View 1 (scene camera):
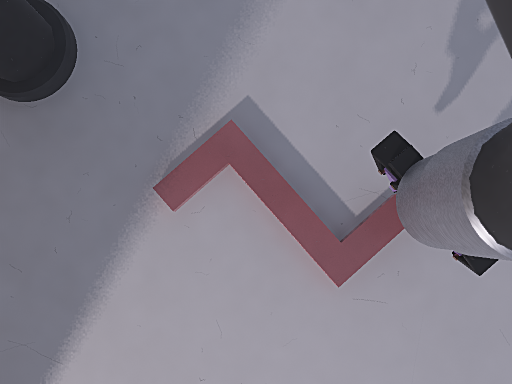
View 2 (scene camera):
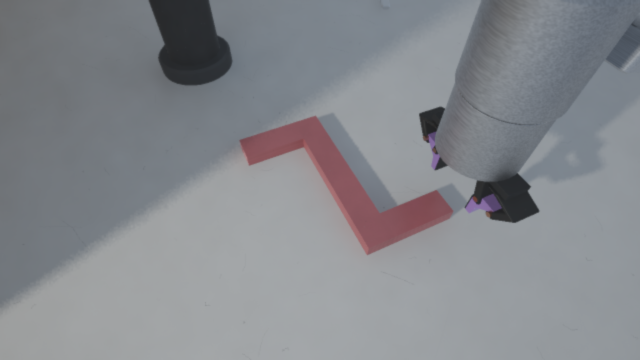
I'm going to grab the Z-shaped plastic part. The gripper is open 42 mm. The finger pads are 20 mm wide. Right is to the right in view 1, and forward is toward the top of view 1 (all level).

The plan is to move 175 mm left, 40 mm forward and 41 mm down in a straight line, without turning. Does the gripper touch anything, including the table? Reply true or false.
true
